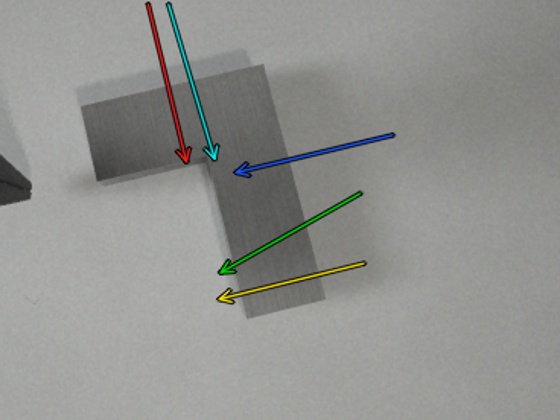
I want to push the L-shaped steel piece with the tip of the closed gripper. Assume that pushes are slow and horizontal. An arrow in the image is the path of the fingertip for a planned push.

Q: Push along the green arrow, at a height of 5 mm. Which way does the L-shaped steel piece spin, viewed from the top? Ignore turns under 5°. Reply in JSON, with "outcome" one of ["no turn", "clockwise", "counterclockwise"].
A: {"outcome": "clockwise"}
